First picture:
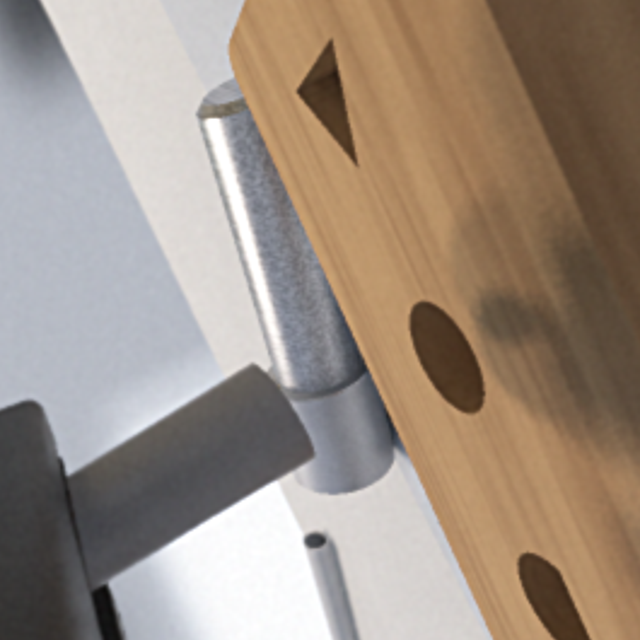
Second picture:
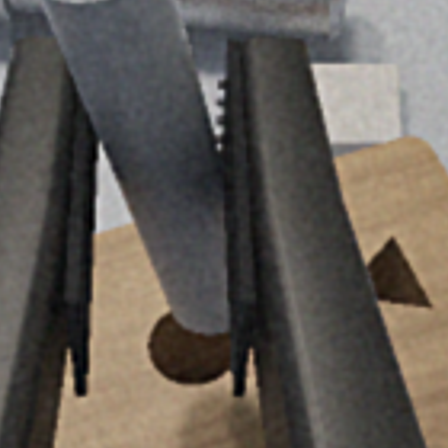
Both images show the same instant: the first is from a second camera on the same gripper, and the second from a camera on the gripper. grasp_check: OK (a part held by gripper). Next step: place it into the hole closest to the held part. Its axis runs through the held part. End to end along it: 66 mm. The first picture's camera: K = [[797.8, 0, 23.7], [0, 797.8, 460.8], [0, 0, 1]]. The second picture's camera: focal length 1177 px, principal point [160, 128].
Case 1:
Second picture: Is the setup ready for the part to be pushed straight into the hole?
No. Tilt the part's rear end 7 degrees right, pivoting on its leading end. Shift the part 3.7 mm left and 3.8 mm away from the camera. Then guide it straight in.

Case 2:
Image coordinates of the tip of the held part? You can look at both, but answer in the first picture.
[281, 411]

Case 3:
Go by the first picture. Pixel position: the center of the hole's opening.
[445, 358]

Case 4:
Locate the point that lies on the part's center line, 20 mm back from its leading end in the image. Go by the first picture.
[128, 503]

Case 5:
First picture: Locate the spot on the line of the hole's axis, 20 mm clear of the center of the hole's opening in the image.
[283, 431]

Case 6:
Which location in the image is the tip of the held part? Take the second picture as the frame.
[212, 292]

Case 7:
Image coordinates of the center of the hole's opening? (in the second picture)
[193, 343]

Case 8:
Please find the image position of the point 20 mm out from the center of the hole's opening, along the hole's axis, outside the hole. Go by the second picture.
[183, 273]

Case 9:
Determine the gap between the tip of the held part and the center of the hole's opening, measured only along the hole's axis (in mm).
20.2 mm

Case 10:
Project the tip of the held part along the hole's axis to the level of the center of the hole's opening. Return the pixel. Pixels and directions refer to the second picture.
[221, 362]

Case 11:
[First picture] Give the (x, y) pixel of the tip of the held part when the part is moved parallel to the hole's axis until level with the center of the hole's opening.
[452, 332]
